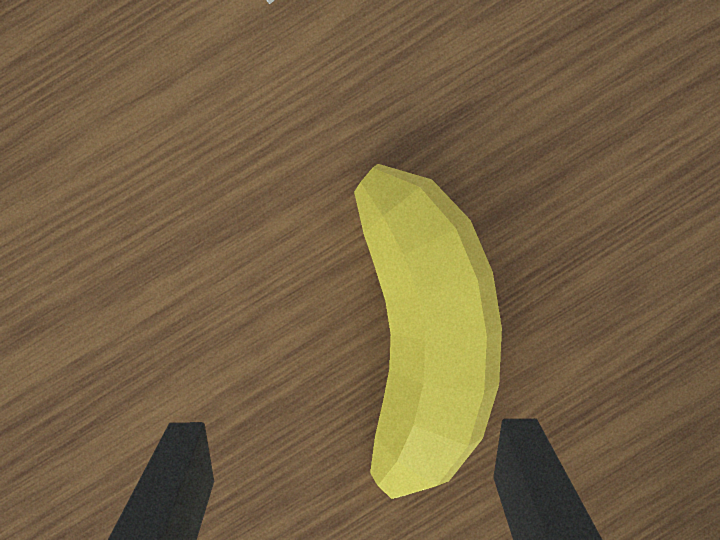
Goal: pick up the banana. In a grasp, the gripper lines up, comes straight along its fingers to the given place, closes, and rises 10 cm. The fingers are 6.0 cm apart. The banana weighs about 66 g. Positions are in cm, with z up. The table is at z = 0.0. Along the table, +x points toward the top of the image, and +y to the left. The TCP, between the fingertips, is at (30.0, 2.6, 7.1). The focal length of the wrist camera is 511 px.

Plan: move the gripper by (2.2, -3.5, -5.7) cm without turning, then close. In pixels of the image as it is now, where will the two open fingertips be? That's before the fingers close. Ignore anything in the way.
(368, 318) and (555, 317)

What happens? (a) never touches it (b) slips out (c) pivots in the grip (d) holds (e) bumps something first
d

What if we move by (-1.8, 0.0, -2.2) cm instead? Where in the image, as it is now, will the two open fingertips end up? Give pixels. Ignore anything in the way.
(234, 491) and (472, 488)

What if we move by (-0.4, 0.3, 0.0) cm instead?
(194, 473) and (481, 469)

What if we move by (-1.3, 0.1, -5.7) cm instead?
(257, 429) and (445, 427)

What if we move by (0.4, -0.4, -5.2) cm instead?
(270, 379) and (463, 377)

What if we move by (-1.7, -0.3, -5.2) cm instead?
(267, 448) and (460, 446)

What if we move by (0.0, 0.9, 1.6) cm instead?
(132, 486) and (470, 481)
